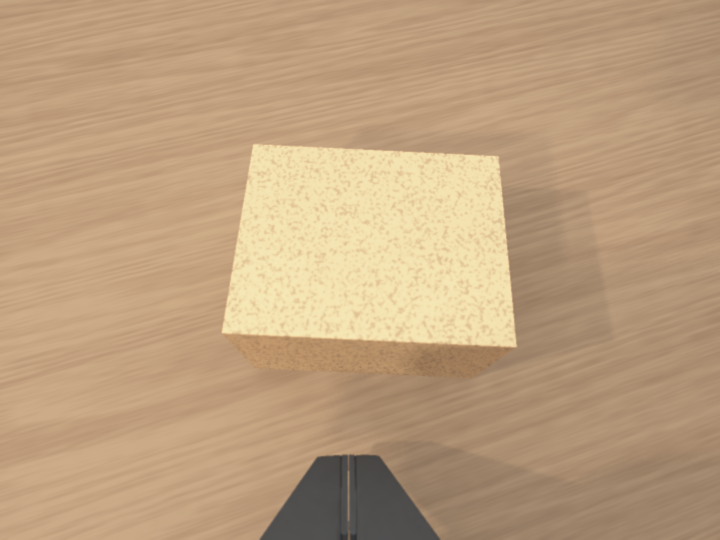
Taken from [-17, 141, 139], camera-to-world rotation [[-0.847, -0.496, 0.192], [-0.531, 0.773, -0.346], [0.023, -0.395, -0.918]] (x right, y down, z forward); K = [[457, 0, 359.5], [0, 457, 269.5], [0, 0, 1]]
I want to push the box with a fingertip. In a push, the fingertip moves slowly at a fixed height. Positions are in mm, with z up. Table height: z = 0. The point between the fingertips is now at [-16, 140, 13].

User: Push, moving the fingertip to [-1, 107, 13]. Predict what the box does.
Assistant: It slides along with almost no turn.

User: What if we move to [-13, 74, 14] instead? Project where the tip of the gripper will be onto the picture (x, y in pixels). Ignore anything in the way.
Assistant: [457, 257]
